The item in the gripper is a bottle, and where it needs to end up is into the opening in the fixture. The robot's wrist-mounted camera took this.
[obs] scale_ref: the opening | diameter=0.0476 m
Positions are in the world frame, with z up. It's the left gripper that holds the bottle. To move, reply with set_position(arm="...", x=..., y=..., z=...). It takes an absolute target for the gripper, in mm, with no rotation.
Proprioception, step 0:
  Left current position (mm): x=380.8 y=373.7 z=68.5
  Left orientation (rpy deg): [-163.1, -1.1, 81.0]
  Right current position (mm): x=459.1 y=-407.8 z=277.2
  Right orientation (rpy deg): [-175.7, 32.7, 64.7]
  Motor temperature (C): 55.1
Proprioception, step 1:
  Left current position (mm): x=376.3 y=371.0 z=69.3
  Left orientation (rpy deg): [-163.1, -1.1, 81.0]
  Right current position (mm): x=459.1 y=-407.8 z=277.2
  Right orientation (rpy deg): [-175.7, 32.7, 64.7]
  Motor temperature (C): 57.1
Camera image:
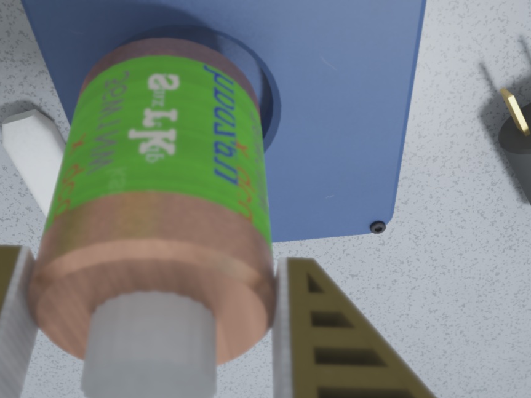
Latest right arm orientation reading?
[-175.7, 32.7, 64.7]
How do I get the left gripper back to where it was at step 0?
set_position(arm="left", x=380.8, y=373.7, z=68.5)
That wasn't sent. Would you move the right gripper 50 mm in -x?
set_position(arm="right", x=409.1, y=-407.8, z=277.2)
